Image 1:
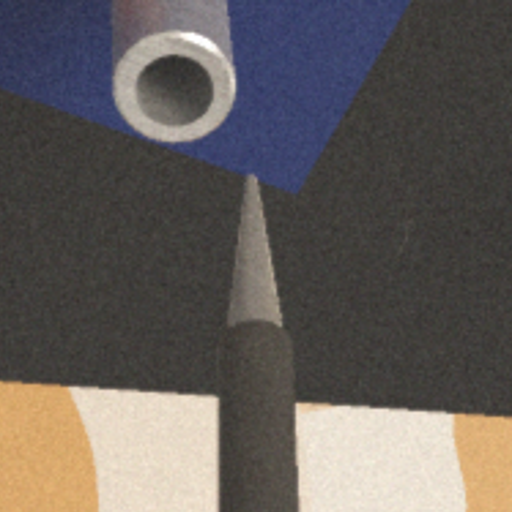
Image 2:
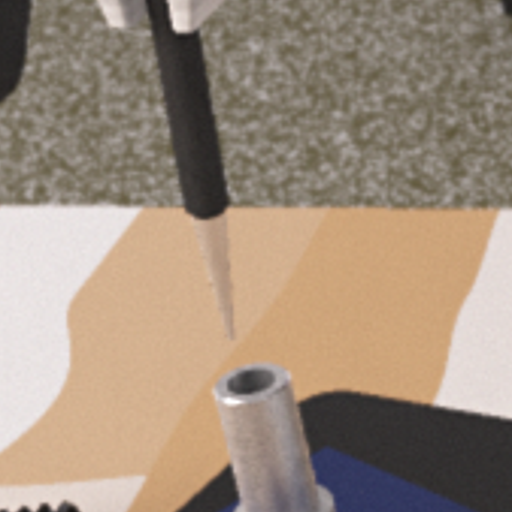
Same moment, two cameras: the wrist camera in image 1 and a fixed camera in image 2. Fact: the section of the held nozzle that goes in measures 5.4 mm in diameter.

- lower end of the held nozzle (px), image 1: (251, 179)
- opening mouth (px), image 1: (174, 91)
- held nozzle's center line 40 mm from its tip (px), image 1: (258, 482)
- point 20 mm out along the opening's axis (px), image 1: (184, 228)
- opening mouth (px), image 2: (251, 381)
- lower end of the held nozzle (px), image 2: (231, 339)
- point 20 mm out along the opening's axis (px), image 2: (224, 269)
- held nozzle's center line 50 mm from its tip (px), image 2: (179, 53)
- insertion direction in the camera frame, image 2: [0.09, 0.85, 0.52]
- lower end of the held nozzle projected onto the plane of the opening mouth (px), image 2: (233, 348)
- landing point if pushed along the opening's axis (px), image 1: (250, 168)

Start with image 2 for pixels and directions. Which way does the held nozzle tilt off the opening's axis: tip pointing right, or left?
left

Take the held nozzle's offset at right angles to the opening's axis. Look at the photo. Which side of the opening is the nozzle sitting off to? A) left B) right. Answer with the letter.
A

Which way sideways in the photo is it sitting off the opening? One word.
left

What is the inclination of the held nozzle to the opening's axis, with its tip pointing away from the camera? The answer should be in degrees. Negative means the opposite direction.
+1

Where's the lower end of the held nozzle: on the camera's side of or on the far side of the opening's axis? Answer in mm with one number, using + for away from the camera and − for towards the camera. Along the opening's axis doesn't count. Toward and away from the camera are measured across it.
+12
